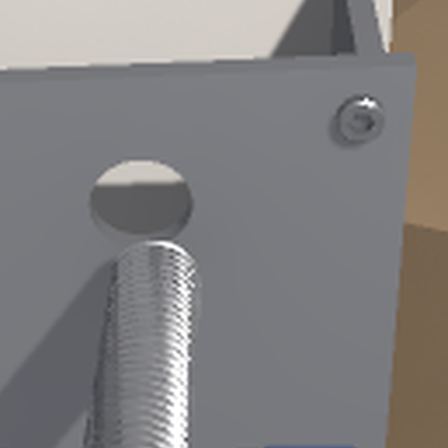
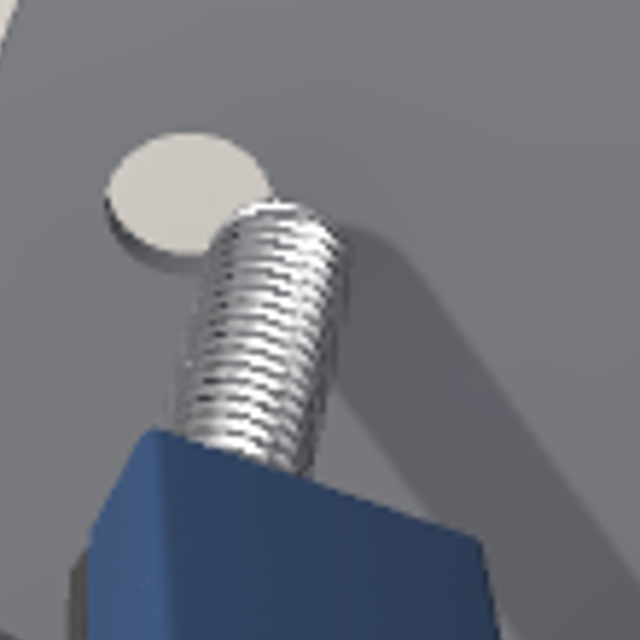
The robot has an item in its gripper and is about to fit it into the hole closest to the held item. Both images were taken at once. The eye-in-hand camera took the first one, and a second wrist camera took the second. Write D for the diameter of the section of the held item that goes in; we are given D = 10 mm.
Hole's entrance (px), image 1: x=140, y=205
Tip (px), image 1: x=156, y=279
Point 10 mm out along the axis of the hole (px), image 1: x=141, y=259
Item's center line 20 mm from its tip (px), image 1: x=145, y=372
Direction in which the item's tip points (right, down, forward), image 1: [0.07, -0.58, 0.81]
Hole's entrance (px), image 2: x=188, y=206
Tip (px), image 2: x=282, y=259
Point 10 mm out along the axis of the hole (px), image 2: x=189, y=292
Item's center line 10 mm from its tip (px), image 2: x=260, y=347
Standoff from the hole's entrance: 5 mm
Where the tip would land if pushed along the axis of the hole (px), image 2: x=280, y=217
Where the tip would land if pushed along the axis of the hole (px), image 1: x=155, y=252

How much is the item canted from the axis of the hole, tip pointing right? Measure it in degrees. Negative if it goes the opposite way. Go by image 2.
10

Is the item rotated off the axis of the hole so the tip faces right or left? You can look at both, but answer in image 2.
Right

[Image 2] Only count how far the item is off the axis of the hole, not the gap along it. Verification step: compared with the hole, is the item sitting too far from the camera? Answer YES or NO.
YES

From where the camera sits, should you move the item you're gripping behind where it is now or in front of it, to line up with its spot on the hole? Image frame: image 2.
In front
